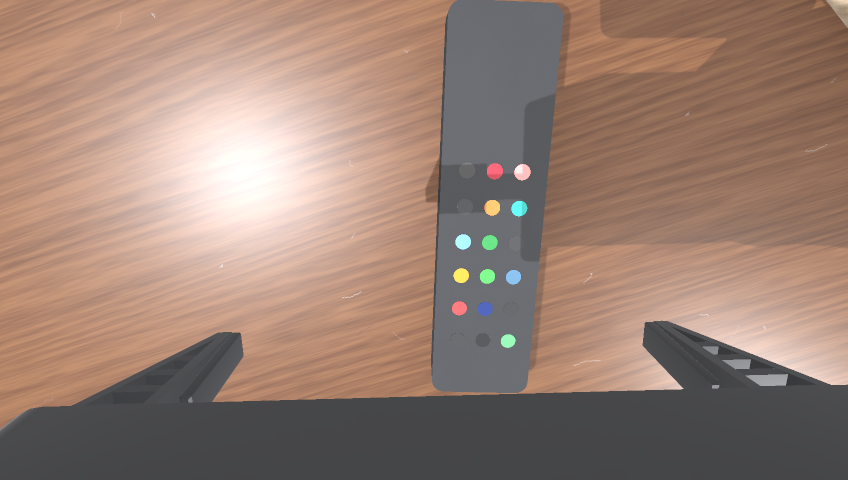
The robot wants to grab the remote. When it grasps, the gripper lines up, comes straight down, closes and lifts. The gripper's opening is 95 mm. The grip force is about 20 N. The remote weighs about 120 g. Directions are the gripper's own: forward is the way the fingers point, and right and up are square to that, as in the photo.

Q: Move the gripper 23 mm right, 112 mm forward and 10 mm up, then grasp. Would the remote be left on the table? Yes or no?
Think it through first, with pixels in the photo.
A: Open fingertips: [376, 207] and [587, 202]
Their height above the table: 14 mm
Way in: clear.
The fingers overlap it by 5 mm from their tips.
Width at the pads: 46 mm
Once gripped, the pads press on it head-on.
Weight: about 120 g
Center of mass: [488, 212], 4 mm horizontally from the middle of where it's gripped
The pads can hold that.
Answer: No

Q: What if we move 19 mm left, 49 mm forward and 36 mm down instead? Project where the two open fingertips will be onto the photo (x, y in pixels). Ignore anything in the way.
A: [248, 374] and [519, 367]

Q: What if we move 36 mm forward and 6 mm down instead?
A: [284, 308] and [589, 300]

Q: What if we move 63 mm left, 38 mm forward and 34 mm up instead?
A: [59, 184] and [384, 177]

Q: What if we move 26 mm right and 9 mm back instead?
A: [347, 360] and [777, 348]
